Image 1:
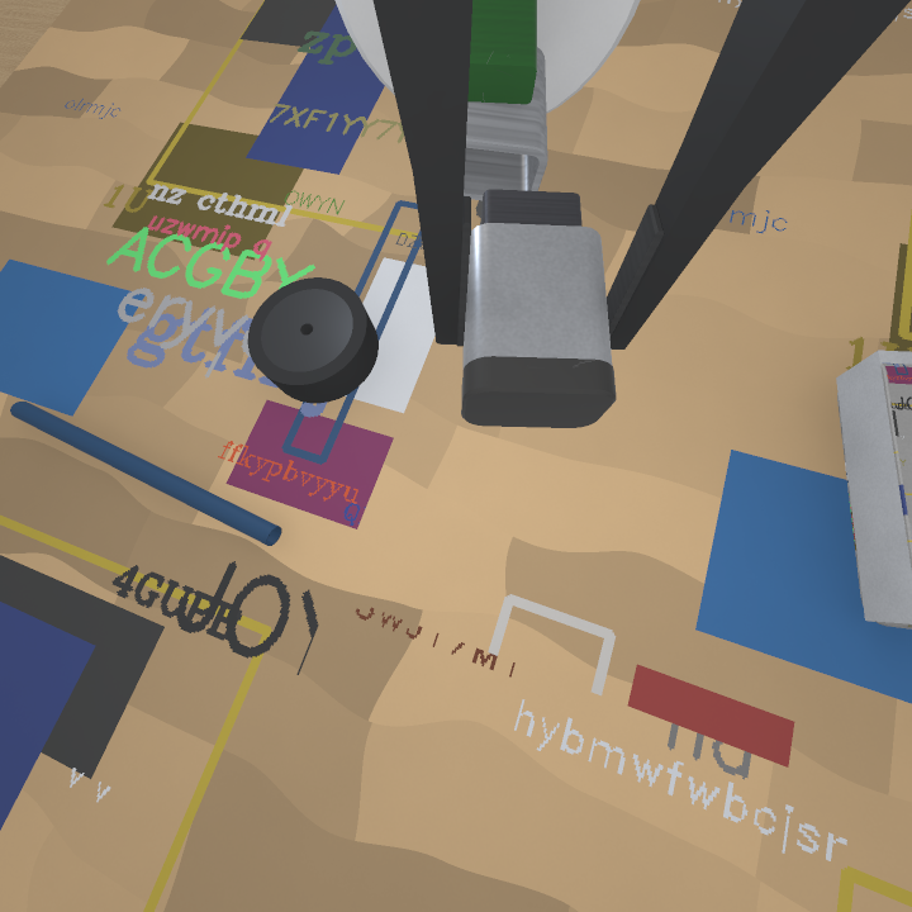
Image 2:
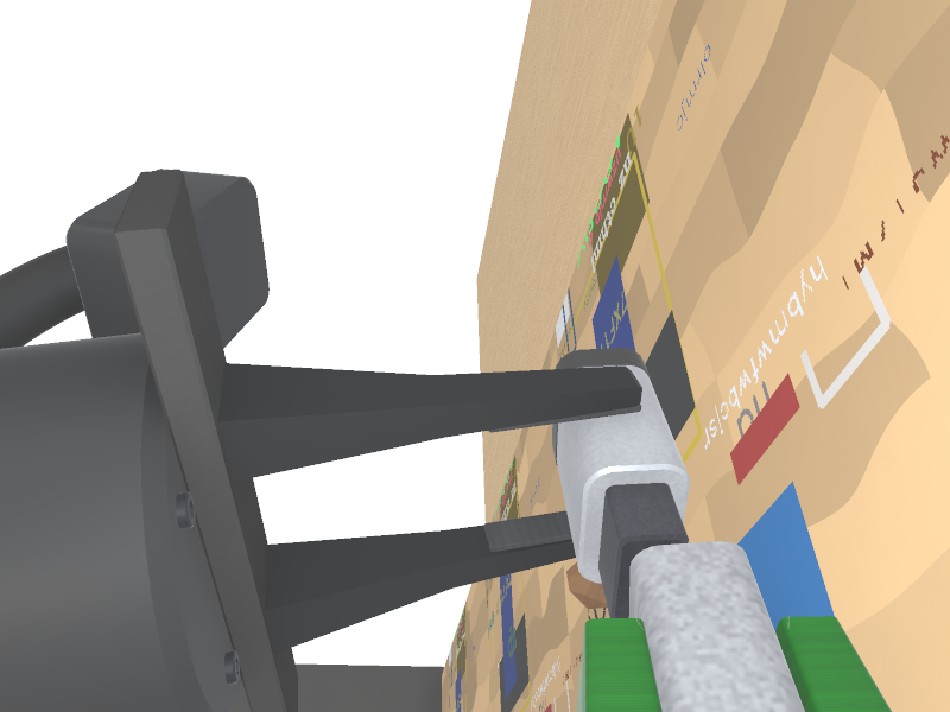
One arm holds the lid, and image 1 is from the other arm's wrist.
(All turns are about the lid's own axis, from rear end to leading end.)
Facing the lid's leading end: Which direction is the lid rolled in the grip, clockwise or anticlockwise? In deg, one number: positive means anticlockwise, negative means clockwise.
-5
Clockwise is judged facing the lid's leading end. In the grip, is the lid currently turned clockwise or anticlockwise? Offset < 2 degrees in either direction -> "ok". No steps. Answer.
Clockwise
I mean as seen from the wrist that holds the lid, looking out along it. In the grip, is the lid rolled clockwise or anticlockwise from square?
Anticlockwise
